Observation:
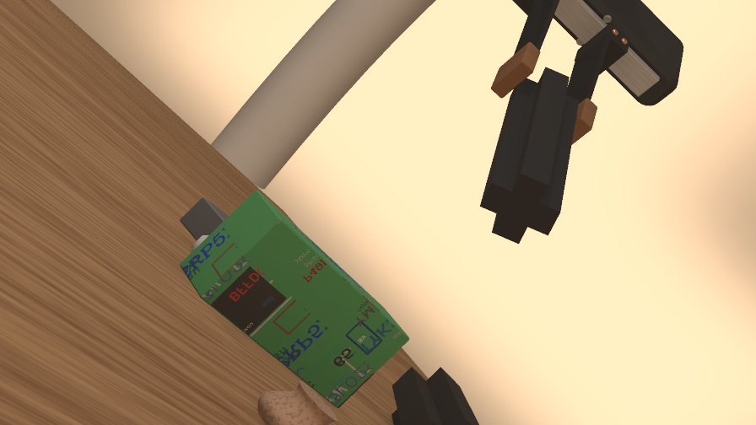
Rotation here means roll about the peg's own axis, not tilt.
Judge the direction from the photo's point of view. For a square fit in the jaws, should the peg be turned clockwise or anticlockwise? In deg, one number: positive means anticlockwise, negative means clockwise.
-22
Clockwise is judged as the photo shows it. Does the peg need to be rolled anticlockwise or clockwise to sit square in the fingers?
clockwise
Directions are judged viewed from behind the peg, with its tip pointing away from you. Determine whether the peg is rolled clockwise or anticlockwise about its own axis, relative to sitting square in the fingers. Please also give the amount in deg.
clockwise, 22 degrees
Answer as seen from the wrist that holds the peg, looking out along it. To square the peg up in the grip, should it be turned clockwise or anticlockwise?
anticlockwise
